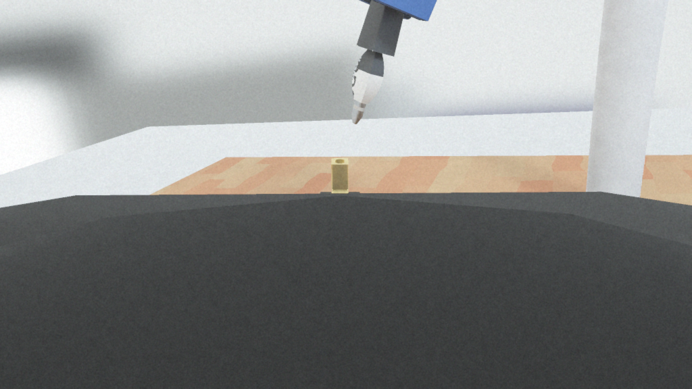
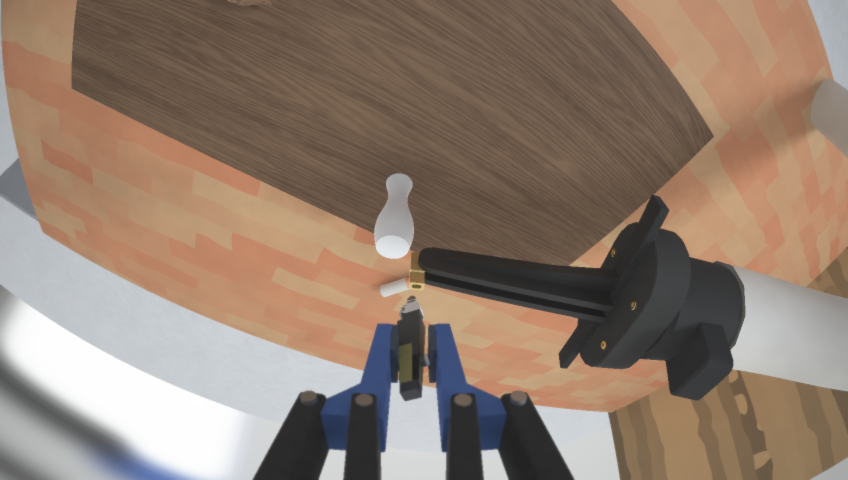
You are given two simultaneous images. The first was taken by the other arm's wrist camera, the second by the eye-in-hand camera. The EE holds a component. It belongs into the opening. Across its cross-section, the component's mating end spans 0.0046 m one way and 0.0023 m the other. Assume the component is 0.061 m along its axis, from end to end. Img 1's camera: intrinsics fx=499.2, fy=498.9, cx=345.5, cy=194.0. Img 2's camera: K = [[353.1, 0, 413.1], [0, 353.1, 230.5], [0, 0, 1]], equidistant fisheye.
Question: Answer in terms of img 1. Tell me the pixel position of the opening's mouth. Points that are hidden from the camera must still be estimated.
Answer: [339, 161]

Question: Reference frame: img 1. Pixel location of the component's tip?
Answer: [354, 123]

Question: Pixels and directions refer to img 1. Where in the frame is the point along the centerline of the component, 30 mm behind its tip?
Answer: [382, 22]

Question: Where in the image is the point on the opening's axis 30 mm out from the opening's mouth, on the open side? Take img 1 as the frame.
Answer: [339, 60]

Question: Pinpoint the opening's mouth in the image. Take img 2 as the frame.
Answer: [416, 286]

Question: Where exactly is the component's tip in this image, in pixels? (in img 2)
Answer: [411, 296]

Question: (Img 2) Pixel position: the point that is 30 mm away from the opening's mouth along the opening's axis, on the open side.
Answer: [415, 335]

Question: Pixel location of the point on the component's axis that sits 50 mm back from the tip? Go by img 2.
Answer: [411, 372]

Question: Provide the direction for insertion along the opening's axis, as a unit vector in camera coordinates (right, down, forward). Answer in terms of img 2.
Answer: [0.03, -0.60, 0.80]

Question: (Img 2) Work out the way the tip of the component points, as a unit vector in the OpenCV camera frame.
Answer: [0.00, -0.37, 0.93]

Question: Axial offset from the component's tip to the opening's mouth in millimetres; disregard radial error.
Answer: 11.1 mm

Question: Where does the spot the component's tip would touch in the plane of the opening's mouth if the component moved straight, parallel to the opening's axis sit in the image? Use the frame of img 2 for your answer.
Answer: [412, 279]

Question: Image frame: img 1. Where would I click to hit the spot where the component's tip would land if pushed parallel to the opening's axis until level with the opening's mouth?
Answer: [354, 159]

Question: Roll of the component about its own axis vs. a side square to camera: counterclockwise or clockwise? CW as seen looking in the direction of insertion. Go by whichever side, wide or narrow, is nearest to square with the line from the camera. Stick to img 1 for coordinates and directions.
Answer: counterclockwise

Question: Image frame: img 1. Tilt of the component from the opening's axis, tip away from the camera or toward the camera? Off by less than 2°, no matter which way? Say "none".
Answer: none

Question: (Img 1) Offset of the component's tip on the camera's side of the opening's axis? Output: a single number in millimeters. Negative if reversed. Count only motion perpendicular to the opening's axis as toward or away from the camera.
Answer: -2.7

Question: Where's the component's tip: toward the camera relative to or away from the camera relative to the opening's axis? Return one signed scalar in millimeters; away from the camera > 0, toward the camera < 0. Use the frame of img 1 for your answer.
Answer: 2.7

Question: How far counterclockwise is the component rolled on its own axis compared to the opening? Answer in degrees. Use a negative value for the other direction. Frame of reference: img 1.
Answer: 27

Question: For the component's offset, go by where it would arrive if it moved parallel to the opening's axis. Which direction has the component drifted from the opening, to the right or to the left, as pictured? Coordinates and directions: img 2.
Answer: It has drifted to the left.
